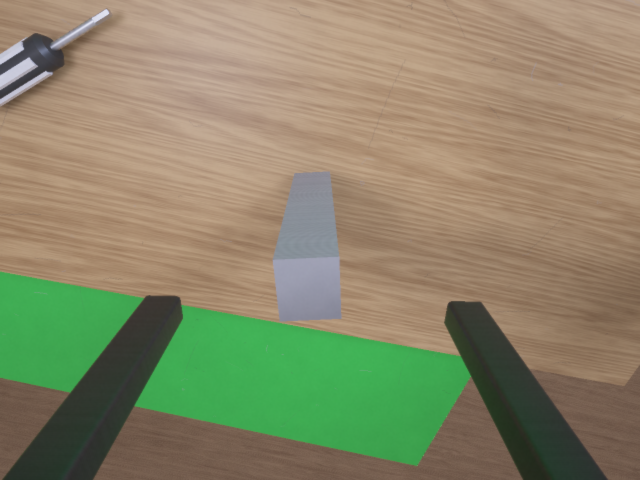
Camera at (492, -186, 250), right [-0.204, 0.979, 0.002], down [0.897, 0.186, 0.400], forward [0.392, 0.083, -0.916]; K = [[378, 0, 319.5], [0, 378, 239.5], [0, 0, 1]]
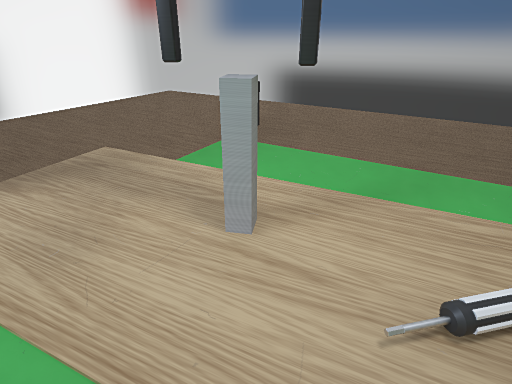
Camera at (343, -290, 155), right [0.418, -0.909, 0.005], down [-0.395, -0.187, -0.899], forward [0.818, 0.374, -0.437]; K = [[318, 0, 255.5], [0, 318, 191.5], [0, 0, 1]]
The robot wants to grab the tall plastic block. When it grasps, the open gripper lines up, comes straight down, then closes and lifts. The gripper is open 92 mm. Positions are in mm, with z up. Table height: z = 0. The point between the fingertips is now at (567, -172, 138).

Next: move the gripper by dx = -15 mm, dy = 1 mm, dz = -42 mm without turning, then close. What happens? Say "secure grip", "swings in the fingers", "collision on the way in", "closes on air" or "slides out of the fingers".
secure grip

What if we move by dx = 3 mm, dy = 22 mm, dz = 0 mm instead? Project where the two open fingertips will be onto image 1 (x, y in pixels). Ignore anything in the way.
(245, 323) and (500, 328)

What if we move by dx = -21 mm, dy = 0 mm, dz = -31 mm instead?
(211, 219) and (438, 224)

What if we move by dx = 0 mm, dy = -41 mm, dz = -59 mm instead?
(137, 223) and (327, 227)

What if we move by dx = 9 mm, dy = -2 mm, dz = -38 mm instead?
(205, 275) and (408, 279)
